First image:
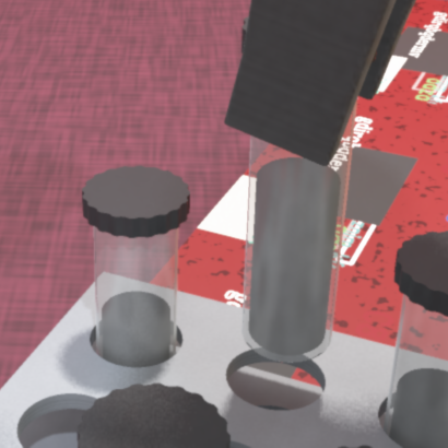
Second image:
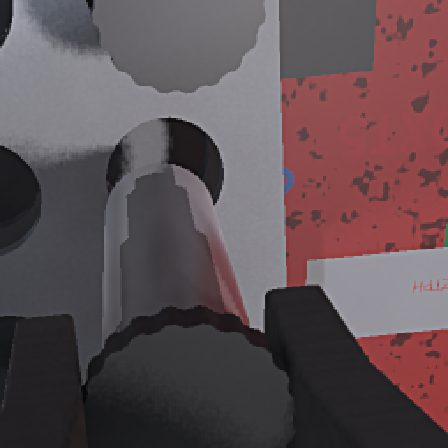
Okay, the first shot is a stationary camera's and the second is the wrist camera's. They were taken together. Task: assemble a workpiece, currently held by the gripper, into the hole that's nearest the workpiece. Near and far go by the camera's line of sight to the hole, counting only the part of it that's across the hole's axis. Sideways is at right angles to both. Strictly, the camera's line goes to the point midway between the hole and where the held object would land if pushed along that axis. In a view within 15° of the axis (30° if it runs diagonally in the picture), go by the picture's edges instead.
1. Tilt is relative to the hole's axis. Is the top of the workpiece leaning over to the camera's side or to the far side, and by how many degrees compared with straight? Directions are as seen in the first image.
To the camera's side, 4.3 degrees.
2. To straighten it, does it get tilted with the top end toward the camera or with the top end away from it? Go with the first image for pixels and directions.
Top away
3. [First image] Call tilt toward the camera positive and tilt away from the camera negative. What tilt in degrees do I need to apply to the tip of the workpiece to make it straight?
+4.3°
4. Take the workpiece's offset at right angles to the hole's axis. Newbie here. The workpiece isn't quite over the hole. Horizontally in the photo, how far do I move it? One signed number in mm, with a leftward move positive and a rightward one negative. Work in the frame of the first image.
+2 mm
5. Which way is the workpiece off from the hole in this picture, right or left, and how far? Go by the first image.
Right, 2 mm
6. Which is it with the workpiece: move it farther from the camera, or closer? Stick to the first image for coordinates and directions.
Move it farther from the camera, 4 mm.
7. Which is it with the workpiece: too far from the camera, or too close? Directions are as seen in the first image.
Too close to the camera, 4 mm.
